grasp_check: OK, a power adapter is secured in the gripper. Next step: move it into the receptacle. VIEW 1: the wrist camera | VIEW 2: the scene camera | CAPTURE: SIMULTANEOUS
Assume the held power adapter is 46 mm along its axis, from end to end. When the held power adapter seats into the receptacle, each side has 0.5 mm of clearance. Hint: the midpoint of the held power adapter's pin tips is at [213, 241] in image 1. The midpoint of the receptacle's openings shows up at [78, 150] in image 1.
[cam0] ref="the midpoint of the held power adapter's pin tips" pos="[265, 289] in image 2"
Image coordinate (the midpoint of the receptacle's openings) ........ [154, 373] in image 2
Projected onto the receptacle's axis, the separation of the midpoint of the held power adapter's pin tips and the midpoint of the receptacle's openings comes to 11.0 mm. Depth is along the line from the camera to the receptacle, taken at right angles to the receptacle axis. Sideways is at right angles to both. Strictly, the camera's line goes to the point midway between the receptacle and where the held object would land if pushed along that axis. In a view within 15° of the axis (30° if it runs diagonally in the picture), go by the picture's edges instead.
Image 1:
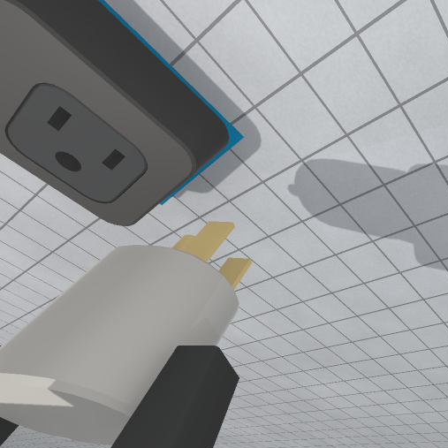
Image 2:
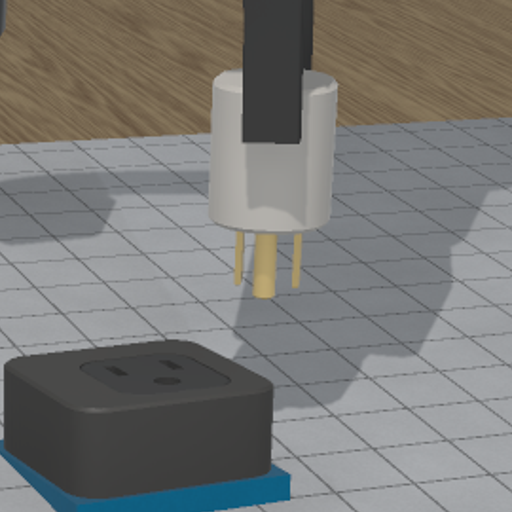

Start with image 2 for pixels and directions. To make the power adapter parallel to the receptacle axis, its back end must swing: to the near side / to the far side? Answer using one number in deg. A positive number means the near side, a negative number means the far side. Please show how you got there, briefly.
If it were straight, the power adapter would be seen about 77° from end-on
It's seen about 75° from end-on
Its back end leans 77 - 75 = 2° to the near side, so its leading end points to the far side
So: -2
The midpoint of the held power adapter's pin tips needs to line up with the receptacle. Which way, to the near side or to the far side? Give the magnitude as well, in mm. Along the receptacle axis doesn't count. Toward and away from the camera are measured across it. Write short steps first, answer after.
Image 2: leading end at [265, 289], receptacle at [154, 373]
Image 1: leading end at [213, 241], receptacle at [78, 150]
Let g be the gap along the axis, d the offset away from image 2's camera, and s the offset to the right in image 2
s ≈ 23.1 mm
In image 2 it looks 18.7 mm out along the axis: 0.96 g + 0.27 d - 0.01 s = 18.7
In image 1 it looks -5.5 mm out along the axis: 0.78 g - 0.59 d + 0.19 s = -5.5
Solving: g = 10.9 mm, d = 31.2 mm
So: Near side, 31.2 mm
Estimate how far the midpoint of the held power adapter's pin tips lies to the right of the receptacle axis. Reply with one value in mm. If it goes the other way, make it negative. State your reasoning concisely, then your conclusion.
Leading end at [265, 289], receptacle at [154, 373]
Gap along the axis ≈ 11.0 mm
Pushed straight in, it lands at [263, 338]
Its miss has a component of 108.0 px right
Scale that way ≈ 4.67 px/mm
Offset = 108.0 / 4.67 = 23.1 mm
So: 23.1
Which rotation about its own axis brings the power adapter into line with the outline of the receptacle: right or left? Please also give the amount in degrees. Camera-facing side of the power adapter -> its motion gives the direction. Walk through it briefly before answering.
Across its leading end, its midline runs from [233, 287] to [297, 291]
Matched to the receptacle, that would run from [236, 292] to [293, 286]
So it's rolled about 33° left
So: Right, 33°
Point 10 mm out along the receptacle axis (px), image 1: [43, 168]
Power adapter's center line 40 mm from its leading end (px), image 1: [94, 384]
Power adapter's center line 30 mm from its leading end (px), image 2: [272, 153]
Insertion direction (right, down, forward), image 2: [-0.01, 0.94, 0.35]
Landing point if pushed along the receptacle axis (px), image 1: [233, 217]
